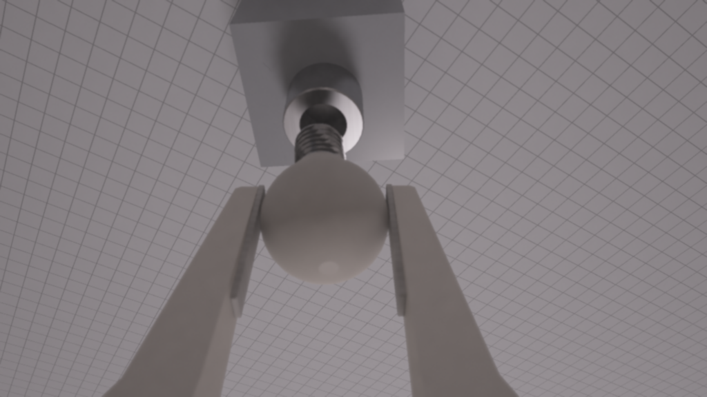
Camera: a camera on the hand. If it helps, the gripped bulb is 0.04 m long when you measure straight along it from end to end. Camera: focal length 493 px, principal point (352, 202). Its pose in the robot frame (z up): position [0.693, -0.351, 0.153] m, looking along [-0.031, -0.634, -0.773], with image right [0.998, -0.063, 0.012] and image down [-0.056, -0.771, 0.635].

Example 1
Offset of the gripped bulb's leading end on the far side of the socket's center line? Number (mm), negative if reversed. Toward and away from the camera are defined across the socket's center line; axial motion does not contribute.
-1
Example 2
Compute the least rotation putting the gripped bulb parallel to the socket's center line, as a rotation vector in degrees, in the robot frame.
[-3, -5, 0]
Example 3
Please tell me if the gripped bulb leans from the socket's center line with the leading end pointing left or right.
Left
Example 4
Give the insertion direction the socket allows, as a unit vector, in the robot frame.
[0.00, 0.00, -1.00]
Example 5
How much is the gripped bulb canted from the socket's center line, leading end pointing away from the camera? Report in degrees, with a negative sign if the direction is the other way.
-2
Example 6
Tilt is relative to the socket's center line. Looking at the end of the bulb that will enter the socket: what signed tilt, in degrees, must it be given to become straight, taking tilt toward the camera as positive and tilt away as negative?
-2°
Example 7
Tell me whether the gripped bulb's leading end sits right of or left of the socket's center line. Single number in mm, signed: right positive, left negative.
-1
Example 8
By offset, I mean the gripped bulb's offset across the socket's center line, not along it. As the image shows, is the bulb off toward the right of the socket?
No
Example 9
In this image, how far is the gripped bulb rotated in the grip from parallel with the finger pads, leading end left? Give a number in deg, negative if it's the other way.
5
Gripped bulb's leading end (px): (318, 143)
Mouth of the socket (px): (323, 125)
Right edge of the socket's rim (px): (347, 127)
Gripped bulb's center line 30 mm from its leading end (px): (325, 230)
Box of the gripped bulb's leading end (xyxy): [294, 122, 342, 161]
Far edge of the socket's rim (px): (321, 145)
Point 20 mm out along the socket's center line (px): (320, 170)
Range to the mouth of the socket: 12.9 cm
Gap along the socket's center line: 9 mm
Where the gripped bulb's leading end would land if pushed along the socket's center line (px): (320, 123)
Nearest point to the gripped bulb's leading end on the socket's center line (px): (322, 145)
